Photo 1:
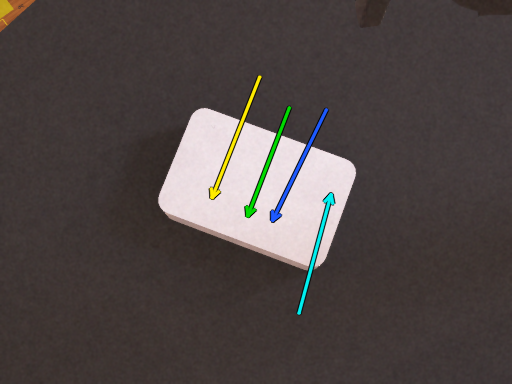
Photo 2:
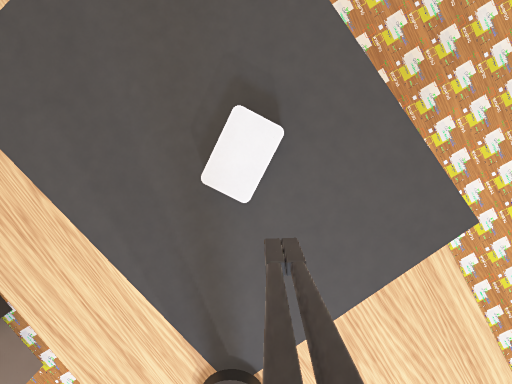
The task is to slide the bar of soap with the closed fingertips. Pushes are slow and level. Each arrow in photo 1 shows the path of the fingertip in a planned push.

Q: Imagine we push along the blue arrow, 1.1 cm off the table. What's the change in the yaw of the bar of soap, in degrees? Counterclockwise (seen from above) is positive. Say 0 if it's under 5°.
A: -39

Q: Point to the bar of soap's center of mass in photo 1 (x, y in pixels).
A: (257, 190)
